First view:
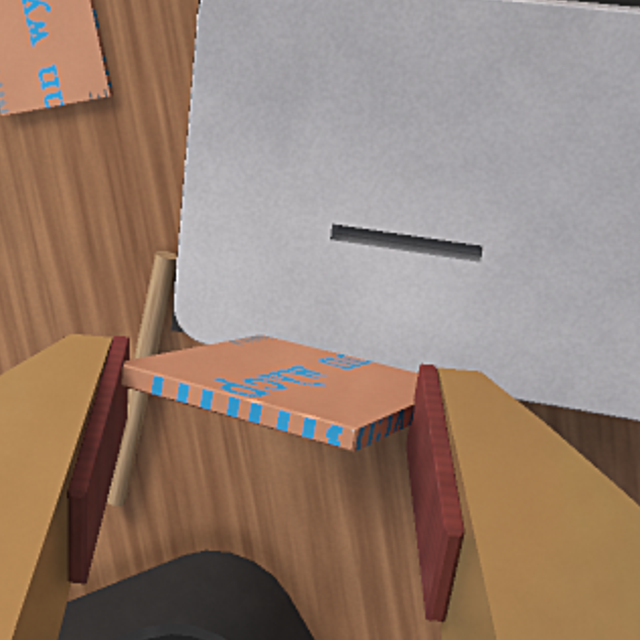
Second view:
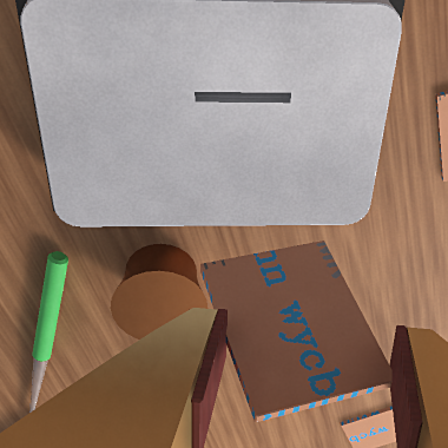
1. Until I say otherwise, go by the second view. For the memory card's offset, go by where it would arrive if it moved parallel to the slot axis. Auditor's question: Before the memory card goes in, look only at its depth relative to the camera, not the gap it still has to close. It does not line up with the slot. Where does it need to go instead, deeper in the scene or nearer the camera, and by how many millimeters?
Nearer the camera, 1.7 mm
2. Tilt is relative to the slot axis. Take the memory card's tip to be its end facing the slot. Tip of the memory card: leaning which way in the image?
Left
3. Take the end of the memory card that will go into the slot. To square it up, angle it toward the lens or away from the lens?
Away from the lens
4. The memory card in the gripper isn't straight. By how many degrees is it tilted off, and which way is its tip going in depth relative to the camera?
13°, tip toward the camera
